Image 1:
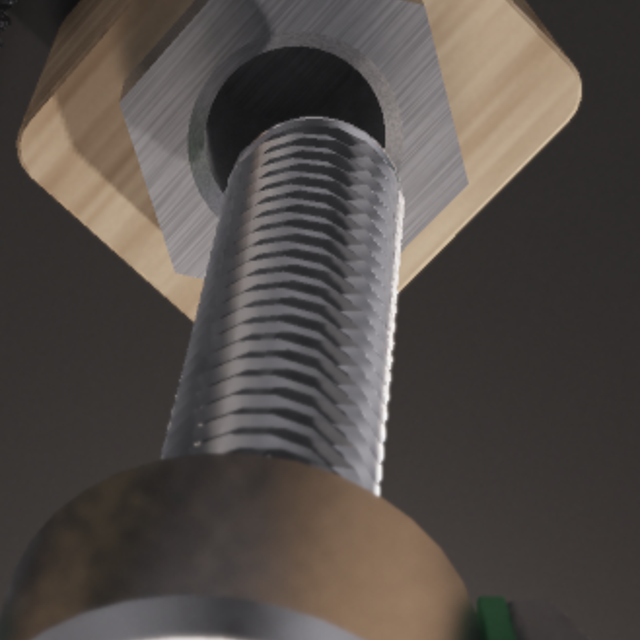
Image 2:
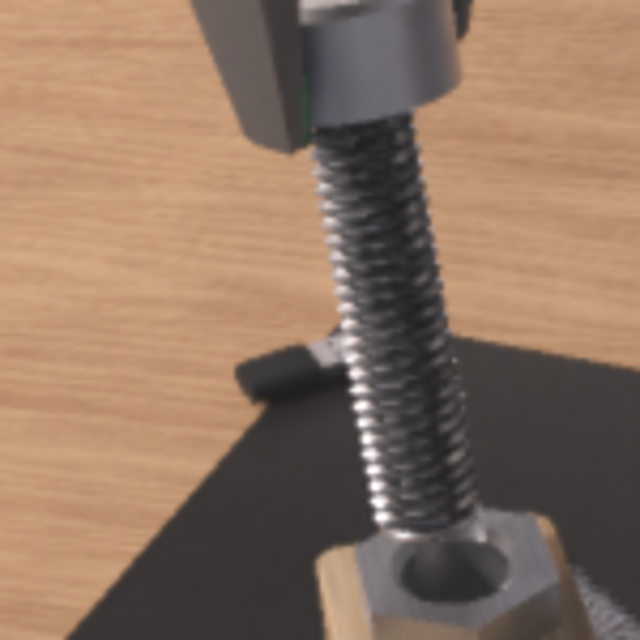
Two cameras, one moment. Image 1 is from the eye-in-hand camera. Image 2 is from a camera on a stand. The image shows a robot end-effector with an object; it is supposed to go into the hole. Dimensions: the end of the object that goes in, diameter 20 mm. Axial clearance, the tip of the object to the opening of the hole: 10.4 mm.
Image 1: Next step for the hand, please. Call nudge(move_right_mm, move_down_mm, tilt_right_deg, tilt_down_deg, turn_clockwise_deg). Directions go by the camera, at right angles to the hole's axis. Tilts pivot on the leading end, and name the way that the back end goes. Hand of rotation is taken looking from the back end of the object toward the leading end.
nudge(-2.0, -3.4, 6, -10, 0)
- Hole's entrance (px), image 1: (295, 143)
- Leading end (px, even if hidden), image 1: (316, 197)
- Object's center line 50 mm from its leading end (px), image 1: (276, 436)
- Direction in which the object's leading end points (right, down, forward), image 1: [0.11, -0.64, 0.76]
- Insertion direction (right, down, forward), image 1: [0.00, -0.49, 0.87]
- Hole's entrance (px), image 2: (455, 563)
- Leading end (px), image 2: (430, 519)
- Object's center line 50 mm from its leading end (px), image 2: (386, 269)
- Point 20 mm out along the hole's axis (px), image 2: (447, 478)
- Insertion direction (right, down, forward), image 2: [0.04, 0.78, 0.62]
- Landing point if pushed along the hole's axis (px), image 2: (434, 563)
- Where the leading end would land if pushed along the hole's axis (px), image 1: (312, 173)
